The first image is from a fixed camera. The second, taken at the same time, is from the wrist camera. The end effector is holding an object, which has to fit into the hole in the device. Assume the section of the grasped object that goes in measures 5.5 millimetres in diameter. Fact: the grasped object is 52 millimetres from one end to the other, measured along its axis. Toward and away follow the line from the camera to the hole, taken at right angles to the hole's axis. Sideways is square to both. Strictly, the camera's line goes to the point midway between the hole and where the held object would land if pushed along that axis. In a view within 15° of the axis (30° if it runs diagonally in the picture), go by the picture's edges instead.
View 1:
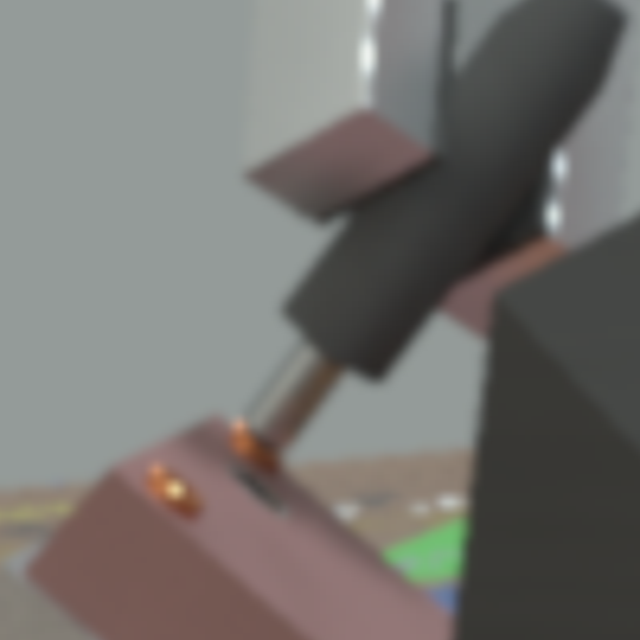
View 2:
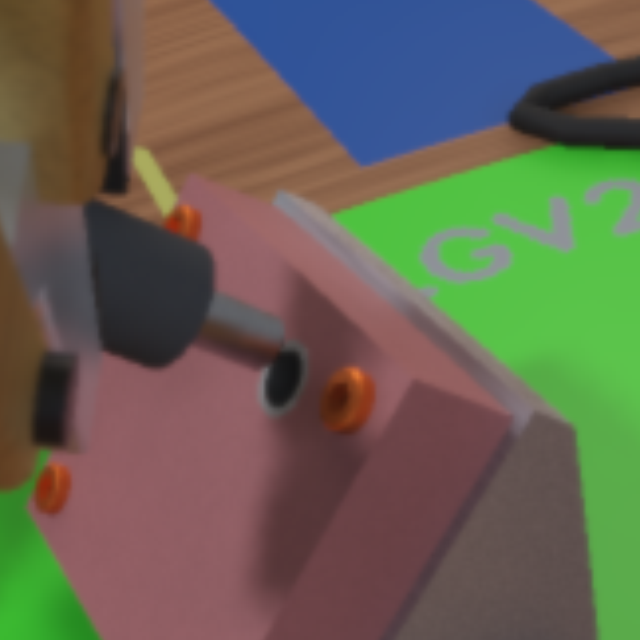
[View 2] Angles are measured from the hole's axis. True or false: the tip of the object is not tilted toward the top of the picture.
True

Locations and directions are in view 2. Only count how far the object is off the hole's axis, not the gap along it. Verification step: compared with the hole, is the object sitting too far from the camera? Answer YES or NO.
NO

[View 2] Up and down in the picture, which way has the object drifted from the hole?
Up
